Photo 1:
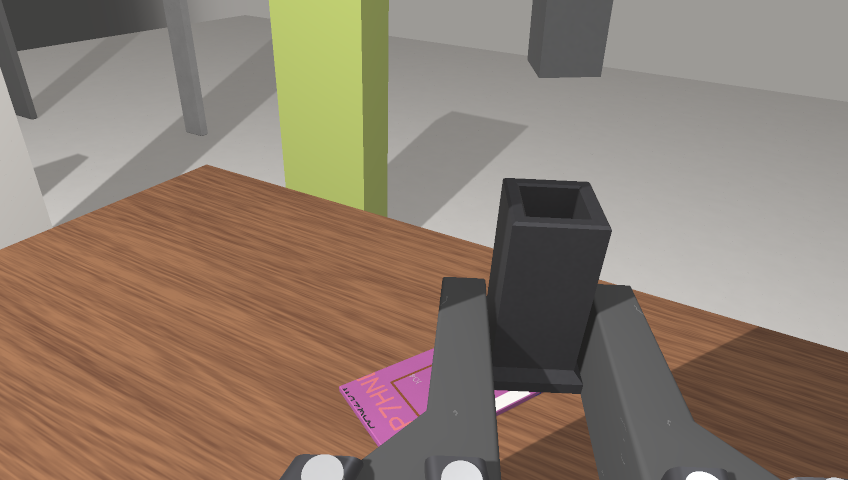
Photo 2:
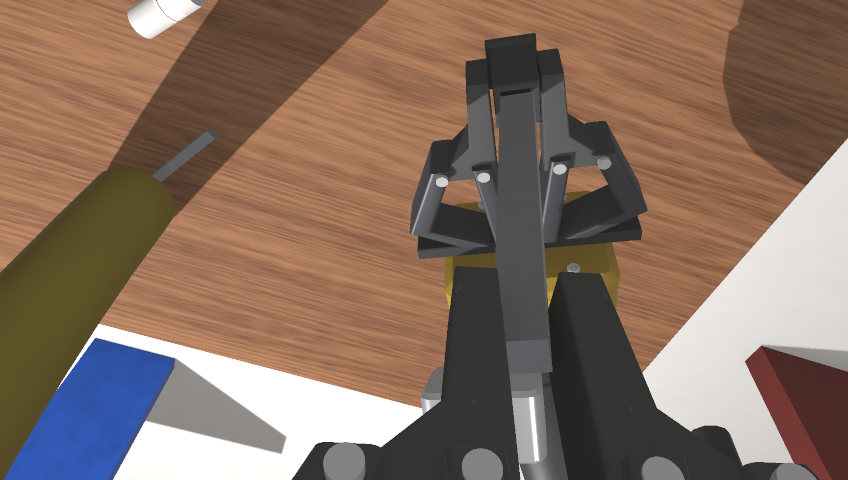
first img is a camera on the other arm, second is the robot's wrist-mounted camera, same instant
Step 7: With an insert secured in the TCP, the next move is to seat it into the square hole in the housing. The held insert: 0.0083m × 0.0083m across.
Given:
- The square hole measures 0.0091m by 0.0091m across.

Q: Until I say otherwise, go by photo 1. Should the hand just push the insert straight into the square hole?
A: No. Tilt the insert's rear end 3 degrees to the right, pivoting on its leading end. Roll it 3 degrees clockwise, as seen from its rear end. Move the insert 2.3 mm to the right and 7.5 mm toward the viewer. Then slide it straight in.
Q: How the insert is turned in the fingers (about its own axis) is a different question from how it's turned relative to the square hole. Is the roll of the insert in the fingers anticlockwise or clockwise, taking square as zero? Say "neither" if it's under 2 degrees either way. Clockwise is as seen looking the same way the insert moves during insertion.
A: anticlockwise
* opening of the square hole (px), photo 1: [554, 200]
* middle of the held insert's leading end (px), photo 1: [562, 67]
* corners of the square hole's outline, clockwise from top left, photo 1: [519, 183], [579, 186], [592, 218], [526, 215]
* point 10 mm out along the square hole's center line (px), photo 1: [567, 135]
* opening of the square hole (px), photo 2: [517, 105]
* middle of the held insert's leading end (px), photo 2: [518, 108]
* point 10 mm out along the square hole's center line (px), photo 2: [519, 122]
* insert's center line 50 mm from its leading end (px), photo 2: [520, 234]
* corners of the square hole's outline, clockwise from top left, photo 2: [500, 92], [532, 88], [534, 117], [503, 120]
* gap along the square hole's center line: 16.6 mm
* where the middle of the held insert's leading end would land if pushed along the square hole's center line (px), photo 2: [514, 80]
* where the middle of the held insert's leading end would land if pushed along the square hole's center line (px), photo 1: [543, 175]
